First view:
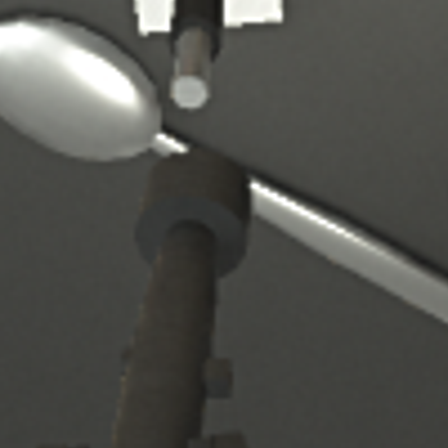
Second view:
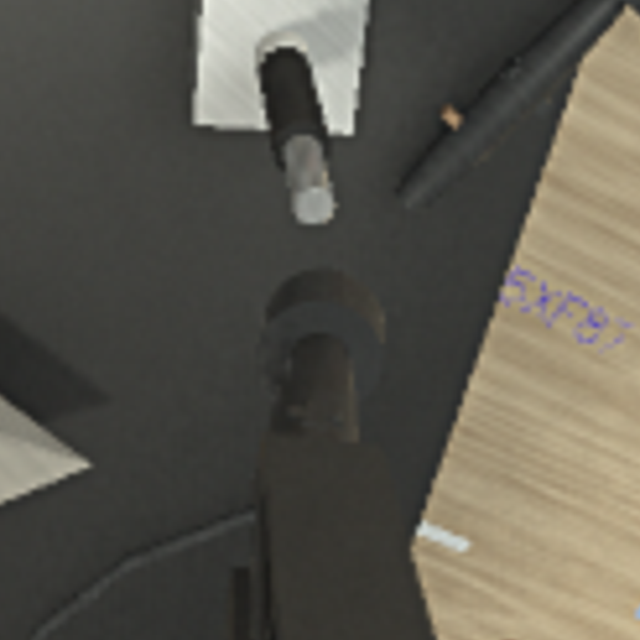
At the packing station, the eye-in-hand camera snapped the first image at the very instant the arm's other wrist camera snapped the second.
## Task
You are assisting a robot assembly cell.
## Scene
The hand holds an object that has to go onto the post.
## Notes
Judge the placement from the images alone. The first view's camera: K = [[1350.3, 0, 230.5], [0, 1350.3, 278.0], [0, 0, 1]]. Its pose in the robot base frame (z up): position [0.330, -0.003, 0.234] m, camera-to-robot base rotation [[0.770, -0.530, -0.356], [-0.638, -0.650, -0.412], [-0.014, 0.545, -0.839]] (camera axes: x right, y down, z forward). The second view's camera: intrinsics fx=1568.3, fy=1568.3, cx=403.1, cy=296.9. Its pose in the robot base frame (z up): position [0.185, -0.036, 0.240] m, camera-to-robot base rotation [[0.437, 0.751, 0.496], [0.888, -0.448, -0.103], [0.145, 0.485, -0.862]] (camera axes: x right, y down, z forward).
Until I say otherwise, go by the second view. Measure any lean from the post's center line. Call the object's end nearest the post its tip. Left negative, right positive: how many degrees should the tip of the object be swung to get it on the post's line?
-6.8°
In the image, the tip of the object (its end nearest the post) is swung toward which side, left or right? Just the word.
right
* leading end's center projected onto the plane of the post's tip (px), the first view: (205,100)
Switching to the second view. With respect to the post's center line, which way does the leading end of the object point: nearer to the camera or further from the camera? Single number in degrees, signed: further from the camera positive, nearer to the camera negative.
7.6
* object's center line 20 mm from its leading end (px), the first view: (180,299)
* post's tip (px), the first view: (190,93)
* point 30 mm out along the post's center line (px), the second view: (340,325)
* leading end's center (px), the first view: (199,191)
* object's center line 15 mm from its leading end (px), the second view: (318,381)
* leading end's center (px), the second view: (323,323)
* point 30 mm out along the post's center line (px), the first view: (180,198)
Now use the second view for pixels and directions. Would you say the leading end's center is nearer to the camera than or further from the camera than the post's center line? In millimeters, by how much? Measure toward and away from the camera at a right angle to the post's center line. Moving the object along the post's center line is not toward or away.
1.6 mm further
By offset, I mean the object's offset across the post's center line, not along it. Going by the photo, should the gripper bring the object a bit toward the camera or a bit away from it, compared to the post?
A bit toward the camera, 1.6 mm.
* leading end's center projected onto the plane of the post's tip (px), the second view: (303,221)
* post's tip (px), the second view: (314,207)
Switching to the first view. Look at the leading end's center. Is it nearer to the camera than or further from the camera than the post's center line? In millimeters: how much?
0.9 mm further
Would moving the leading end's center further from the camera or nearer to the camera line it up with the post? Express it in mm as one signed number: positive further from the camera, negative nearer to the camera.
-0.9
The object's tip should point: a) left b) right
a
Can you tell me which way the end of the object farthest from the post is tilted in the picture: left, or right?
Left
